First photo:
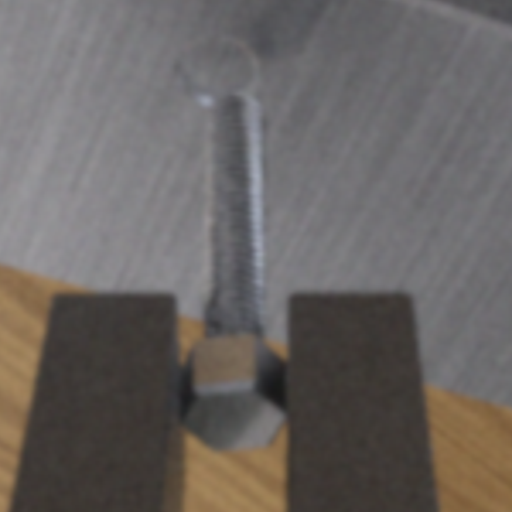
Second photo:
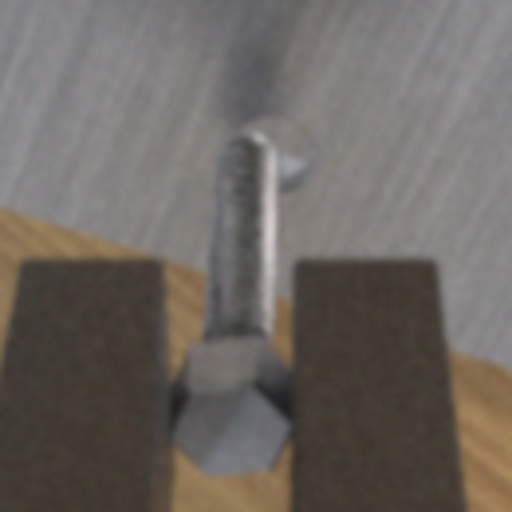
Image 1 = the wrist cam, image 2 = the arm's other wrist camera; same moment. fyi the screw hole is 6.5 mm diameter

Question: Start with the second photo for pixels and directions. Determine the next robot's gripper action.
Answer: Tilt the grasped fastener's tail end 3° away from the camera, pivoting on its tip. Shift the grasped fastener 1.8 mm right and 1.8 mm away from the camera. Then slide it straight in.
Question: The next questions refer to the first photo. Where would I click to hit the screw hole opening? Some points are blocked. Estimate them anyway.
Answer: (216, 72)
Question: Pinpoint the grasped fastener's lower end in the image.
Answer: (237, 112)
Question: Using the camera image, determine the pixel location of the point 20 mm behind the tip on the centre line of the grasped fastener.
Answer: (234, 284)
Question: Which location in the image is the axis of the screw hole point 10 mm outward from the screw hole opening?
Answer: (213, 147)
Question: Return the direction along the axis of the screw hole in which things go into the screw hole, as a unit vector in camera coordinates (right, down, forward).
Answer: [0.00, -0.72, 0.69]
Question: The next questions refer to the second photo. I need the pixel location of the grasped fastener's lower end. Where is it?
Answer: (249, 159)
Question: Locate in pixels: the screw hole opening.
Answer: (273, 157)
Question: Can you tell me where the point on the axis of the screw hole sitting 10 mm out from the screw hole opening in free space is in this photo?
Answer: (271, 233)
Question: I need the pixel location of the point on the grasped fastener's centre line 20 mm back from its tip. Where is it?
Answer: (239, 309)
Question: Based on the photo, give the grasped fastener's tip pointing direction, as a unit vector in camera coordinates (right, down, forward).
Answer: [0.01, -0.59, 0.81]
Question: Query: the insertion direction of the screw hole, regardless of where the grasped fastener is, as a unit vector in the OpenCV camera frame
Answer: [0.00, -0.63, 0.77]
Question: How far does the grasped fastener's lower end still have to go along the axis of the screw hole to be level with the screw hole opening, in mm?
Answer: 3.1 mm
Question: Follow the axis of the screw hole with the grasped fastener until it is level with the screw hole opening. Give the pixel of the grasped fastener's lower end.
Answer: (250, 136)
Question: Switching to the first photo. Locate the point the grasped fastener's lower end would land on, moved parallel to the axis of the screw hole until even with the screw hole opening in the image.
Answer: (237, 89)
